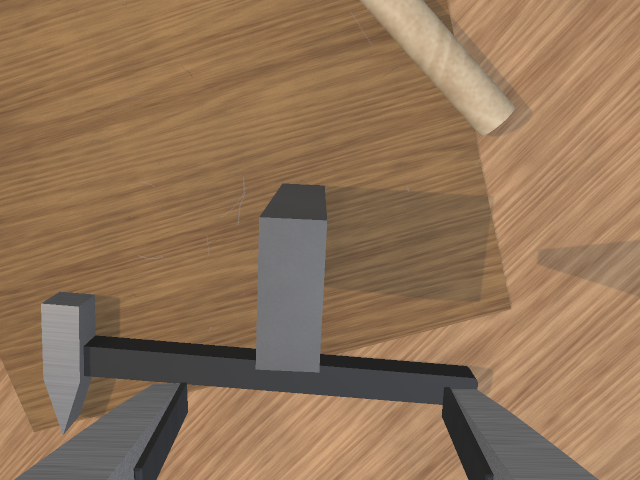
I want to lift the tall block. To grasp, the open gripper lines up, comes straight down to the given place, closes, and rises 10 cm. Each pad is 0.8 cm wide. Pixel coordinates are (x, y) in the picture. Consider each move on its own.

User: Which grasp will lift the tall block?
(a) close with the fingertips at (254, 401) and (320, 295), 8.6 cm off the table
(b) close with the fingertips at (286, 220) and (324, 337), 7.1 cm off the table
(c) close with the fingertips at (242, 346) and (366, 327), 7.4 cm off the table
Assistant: (c)
